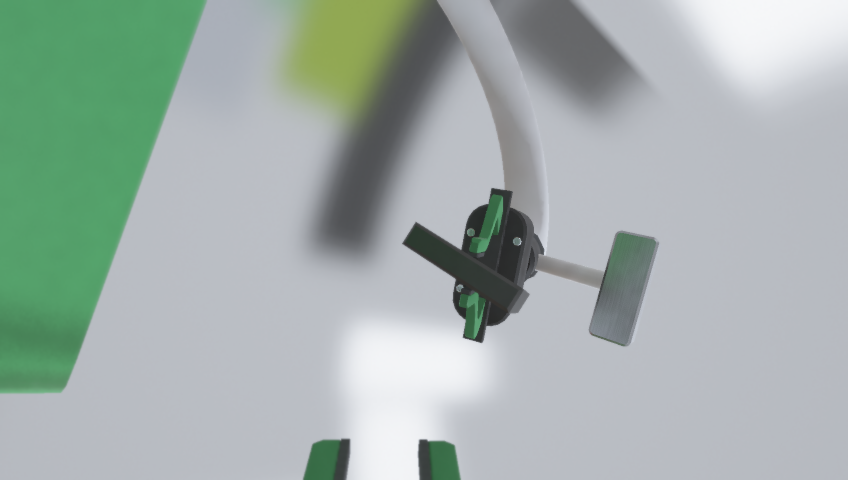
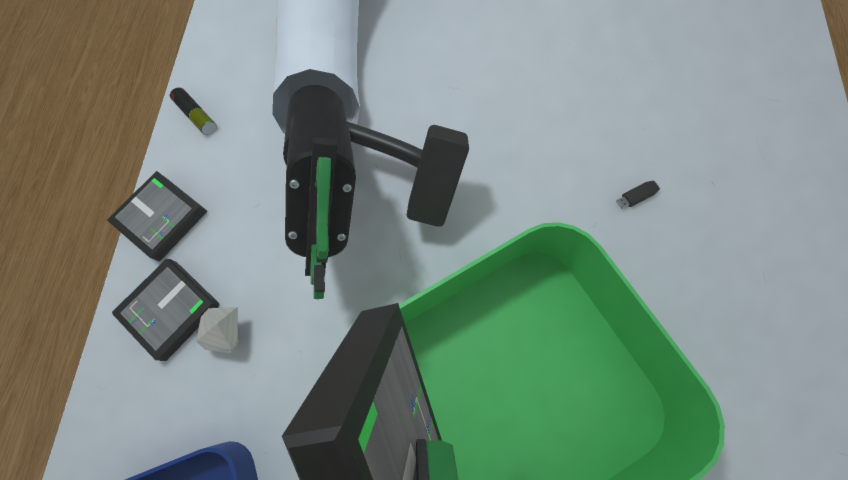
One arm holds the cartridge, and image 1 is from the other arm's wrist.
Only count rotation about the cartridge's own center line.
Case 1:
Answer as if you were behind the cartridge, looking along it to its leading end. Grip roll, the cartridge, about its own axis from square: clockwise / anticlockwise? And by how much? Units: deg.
Anticlockwise, 20 degrees
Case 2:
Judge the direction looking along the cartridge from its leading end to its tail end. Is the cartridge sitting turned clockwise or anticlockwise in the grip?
Clockwise
